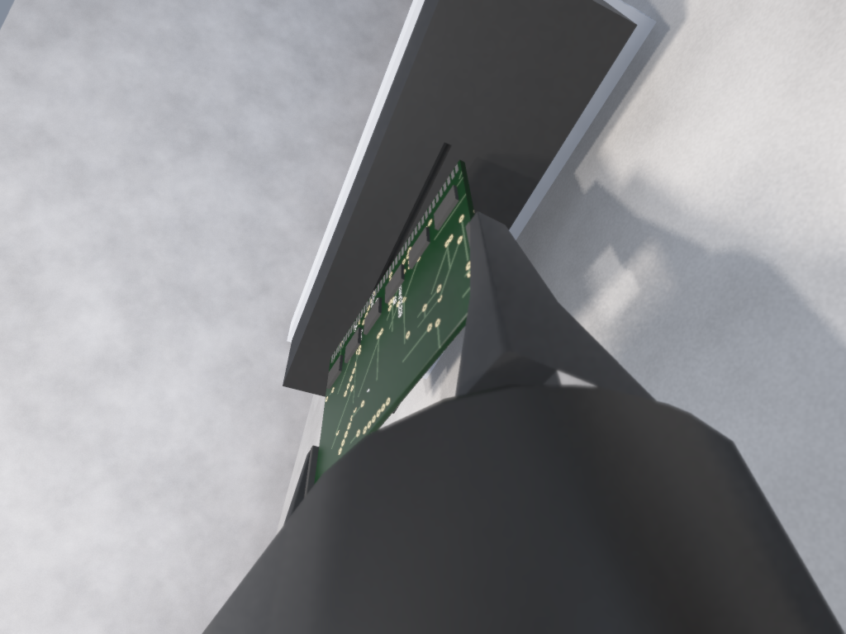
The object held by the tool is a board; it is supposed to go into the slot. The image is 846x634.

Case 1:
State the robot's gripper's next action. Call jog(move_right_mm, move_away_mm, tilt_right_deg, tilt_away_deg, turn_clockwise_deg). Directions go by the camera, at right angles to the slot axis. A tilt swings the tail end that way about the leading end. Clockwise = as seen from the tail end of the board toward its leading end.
jog(0.3, 0.1, 0, -1, -6)

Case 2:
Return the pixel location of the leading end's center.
[388, 273]

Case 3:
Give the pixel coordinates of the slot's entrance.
[389, 265]

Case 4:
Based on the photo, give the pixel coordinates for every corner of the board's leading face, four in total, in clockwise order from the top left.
[455, 165], [460, 168], [337, 355], [332, 354]

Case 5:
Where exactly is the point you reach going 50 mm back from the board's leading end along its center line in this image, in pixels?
[384, 400]

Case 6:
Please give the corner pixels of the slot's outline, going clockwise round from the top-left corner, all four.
[442, 146], [449, 149], [349, 353], [343, 351]

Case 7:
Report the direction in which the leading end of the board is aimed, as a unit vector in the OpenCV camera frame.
[-0.03, -0.67, 0.74]

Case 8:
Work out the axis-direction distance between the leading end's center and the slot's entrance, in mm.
4.8 mm

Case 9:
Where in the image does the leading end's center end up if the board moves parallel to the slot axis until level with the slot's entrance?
[388, 264]
